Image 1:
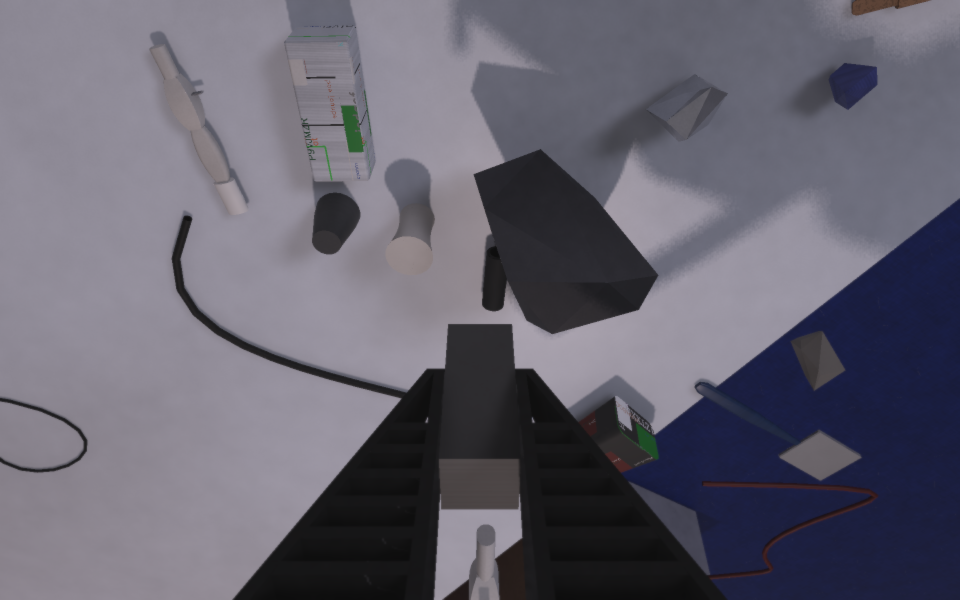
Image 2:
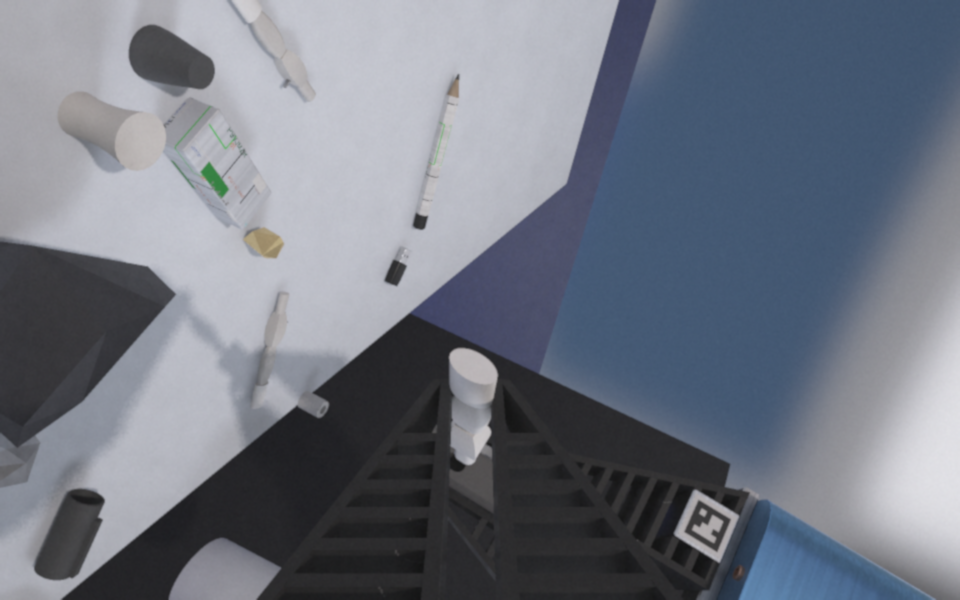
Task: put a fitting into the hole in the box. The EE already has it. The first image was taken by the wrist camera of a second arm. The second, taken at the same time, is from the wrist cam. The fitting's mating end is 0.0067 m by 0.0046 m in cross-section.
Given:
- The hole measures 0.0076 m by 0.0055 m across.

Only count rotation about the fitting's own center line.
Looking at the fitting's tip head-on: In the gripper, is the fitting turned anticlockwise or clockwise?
anticlockwise
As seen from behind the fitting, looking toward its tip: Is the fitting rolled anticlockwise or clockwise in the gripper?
clockwise
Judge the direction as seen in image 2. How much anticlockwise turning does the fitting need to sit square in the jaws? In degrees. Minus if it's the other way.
31.7
